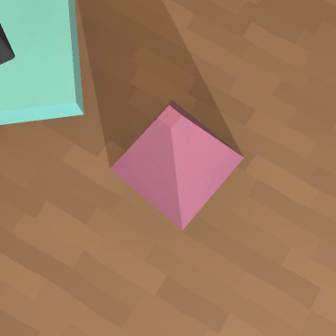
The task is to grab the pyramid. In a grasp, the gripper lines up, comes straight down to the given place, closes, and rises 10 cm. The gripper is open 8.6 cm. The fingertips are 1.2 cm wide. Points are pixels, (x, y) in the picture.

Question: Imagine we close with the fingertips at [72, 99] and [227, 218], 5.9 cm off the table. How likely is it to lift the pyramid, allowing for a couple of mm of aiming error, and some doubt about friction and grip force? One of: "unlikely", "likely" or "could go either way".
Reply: could go either way
